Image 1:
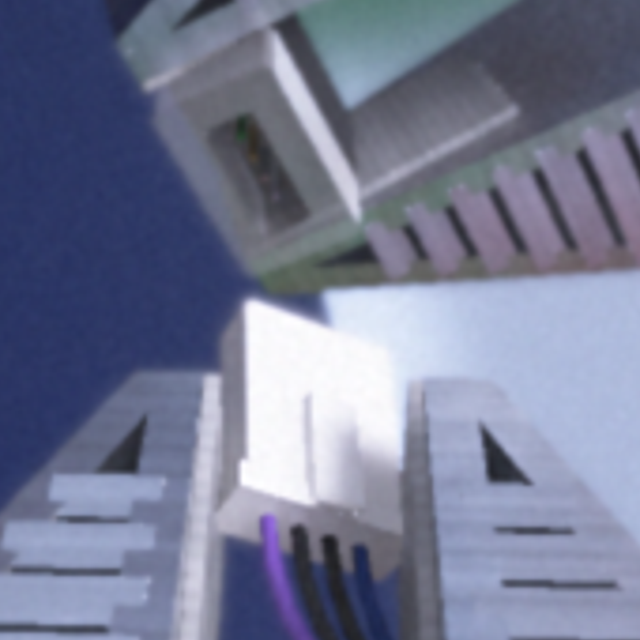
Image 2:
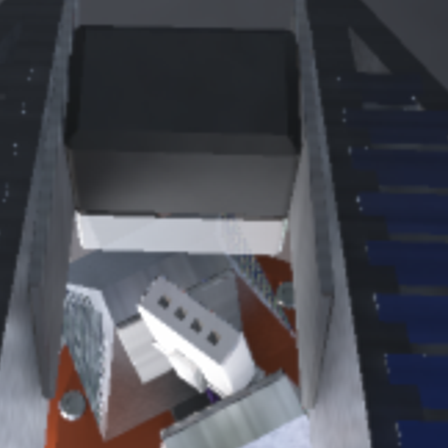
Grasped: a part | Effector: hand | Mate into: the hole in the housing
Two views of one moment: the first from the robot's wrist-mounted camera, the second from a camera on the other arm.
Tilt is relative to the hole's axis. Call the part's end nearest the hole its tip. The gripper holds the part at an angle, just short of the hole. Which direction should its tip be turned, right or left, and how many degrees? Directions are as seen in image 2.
Right, 9 degrees
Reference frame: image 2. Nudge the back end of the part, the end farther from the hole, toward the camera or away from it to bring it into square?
Toward the camera
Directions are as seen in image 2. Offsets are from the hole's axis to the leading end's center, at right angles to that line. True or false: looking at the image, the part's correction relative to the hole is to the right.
False
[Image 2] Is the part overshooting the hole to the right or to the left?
right
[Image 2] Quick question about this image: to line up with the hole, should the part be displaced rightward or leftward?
It should be displaced leftward.
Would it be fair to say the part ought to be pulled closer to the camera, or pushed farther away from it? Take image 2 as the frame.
pushed
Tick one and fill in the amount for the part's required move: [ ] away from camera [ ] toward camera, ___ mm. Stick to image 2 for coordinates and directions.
Away from camera, 4.1 mm
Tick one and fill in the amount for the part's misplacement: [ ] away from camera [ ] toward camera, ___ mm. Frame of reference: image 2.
Toward camera, 4.1 mm
